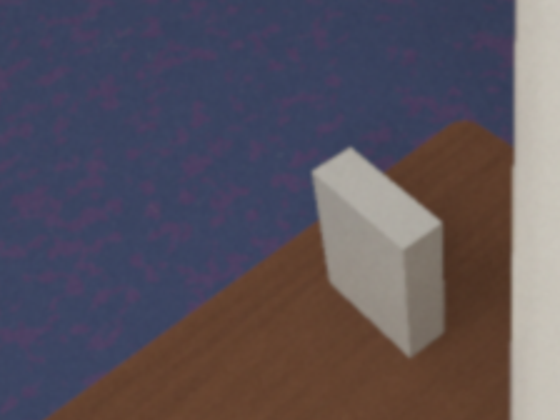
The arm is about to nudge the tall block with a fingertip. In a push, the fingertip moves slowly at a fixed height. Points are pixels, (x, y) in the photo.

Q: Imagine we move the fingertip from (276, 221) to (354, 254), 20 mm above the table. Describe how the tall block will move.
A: It slides along with almost no turn.
